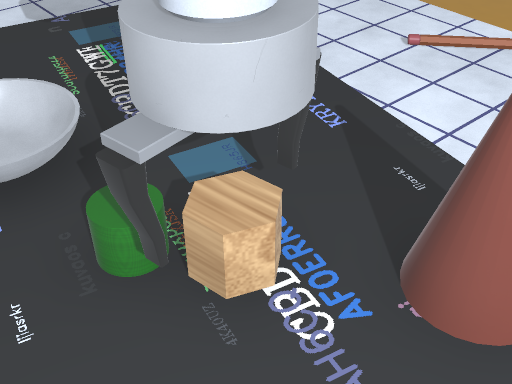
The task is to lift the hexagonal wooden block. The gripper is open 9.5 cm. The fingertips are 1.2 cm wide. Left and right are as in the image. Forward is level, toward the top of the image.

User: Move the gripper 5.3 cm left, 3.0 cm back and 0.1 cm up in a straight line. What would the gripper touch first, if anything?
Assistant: The hexagonal wooden block
